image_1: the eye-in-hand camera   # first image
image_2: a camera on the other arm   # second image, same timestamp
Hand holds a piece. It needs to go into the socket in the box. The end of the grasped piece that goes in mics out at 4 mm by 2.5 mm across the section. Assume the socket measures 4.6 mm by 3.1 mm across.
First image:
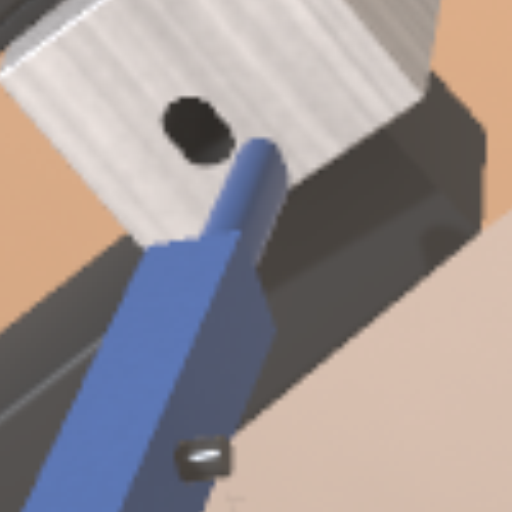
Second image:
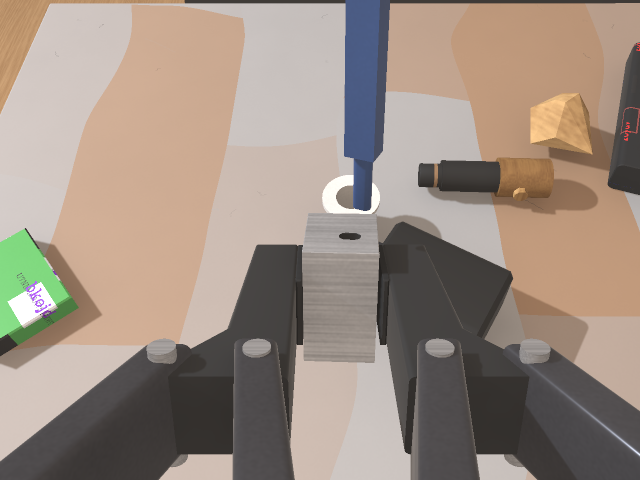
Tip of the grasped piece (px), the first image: (264, 167)
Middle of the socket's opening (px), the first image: (198, 132)
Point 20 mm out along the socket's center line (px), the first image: (150, 294)
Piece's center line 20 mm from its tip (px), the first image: (179, 363)
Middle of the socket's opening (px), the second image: (349, 236)
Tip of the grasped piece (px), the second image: (362, 207)
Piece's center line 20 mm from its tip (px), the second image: (364, 120)
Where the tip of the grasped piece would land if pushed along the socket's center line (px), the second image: (361, 228)
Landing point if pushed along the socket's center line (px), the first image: (274, 128)
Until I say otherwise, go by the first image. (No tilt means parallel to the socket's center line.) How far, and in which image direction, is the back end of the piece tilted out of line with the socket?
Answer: 5° to the left
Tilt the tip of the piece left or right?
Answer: Left
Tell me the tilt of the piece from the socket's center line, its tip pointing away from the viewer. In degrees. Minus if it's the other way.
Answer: -6
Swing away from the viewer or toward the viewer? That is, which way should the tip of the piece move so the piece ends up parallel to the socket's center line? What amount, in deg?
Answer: 6° away
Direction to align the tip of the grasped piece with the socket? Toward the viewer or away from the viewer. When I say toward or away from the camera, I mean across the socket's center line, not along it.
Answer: Away
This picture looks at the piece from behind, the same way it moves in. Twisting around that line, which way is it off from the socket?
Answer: Clockwise.
